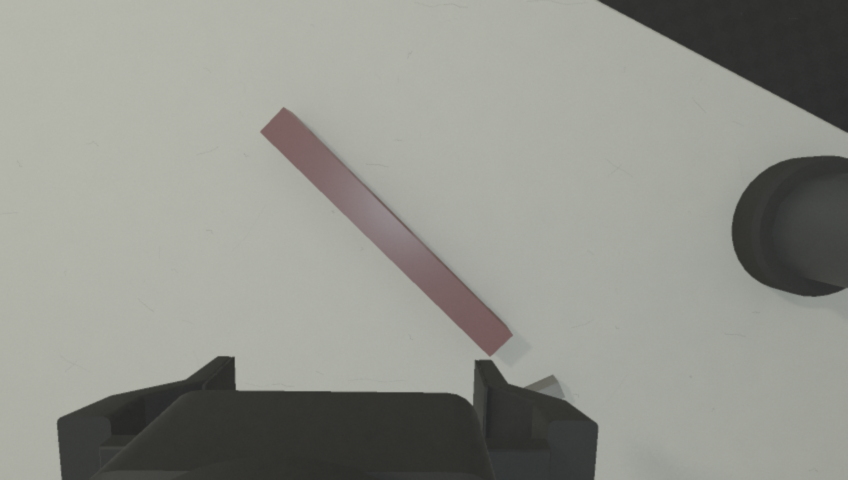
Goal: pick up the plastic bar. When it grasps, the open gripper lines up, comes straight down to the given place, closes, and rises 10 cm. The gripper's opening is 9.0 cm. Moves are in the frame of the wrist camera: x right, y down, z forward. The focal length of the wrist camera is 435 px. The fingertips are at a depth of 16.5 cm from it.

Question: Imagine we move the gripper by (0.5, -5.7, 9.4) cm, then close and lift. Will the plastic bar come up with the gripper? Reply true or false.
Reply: false

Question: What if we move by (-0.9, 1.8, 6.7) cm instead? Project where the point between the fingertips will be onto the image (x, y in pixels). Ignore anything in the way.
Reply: (358, 377)

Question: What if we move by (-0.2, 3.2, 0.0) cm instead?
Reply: (350, 469)

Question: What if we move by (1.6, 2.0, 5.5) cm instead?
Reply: (403, 388)
